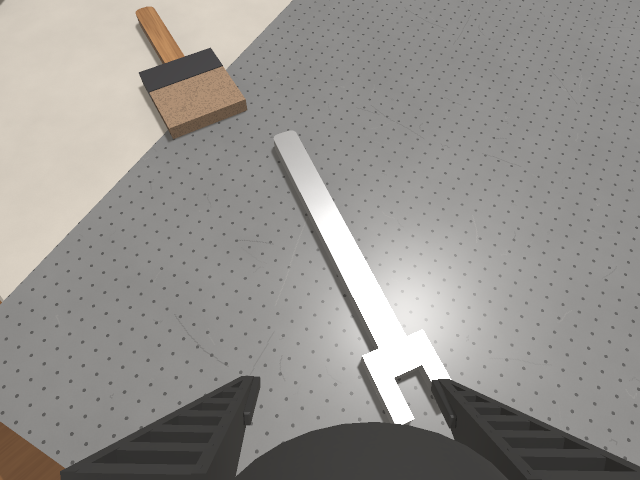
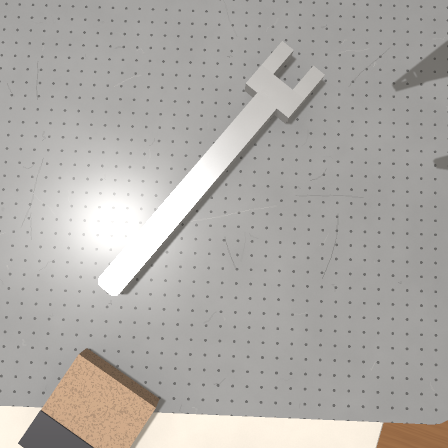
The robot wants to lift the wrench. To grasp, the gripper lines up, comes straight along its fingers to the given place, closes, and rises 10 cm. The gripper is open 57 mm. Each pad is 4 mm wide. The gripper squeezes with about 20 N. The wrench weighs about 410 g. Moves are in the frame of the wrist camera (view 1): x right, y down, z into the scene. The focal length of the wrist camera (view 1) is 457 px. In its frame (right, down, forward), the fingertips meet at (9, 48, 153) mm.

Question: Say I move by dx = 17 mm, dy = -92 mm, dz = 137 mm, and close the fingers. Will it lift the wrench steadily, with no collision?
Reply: No.
